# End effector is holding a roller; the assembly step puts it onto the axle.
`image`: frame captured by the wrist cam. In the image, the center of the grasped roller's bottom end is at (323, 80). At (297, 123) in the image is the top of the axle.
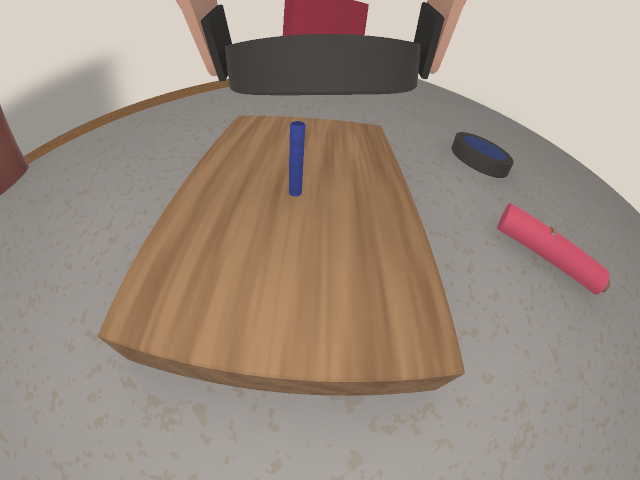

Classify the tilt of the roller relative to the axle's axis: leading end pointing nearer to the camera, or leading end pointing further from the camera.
nearer
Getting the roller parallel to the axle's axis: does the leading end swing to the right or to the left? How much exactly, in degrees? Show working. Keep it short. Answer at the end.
Leading end at (323, 80)
10 mm back along its center line: (323, 46)
If it were straight, that would be at (326, 46)
The difference has a component of 3.6 px to the left
At about 3.72 px/mm, that's 3.6 / 3.72 = 1.0 mm
Its upper end leans asin(1.0 / 10) = 6° that way, so its leading end points to the right
=> 6° left
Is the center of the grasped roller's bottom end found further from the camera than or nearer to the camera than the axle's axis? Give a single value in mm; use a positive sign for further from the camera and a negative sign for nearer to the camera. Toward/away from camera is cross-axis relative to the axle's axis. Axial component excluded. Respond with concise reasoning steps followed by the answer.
Leading end at (323, 80), axle at (297, 123)
Gap along the axis ≈ 13.4 mm
Pushed straight on, it lands at (319, 122)
Its miss has a component of 1.9 px further from the camera
Scale that way ≈ 1.13 px/mm
Offset = 1.9 / 1.13 = 1.7 mm
=> 1.7
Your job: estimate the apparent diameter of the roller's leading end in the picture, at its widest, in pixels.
186
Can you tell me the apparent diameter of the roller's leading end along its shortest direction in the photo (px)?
24
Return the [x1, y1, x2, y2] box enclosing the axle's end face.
[291, 121, 304, 125]
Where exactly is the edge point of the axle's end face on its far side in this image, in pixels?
(298, 121)
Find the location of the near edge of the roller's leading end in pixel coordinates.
(326, 95)
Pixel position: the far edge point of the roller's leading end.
(321, 72)
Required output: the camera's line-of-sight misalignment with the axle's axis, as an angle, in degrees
70
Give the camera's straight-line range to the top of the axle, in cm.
8.0 cm
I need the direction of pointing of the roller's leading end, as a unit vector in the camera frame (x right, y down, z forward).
[0.01, 0.76, 0.65]
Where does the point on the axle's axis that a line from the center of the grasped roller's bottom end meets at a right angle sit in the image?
(300, 79)
